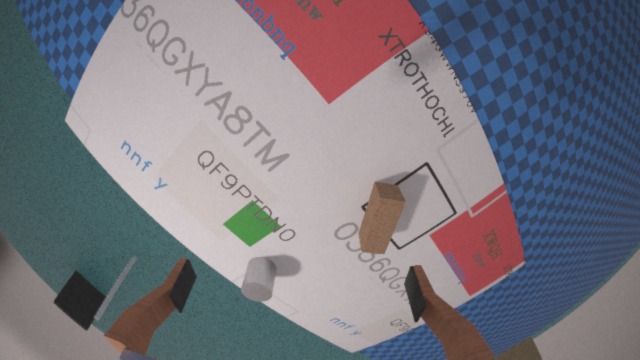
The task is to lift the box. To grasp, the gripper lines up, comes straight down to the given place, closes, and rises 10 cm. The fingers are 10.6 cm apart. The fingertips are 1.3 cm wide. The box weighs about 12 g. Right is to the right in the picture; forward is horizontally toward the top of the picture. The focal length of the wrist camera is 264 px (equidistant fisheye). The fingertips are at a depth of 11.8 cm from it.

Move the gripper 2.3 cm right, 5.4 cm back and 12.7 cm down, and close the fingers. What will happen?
A finger hits the box on the way in.
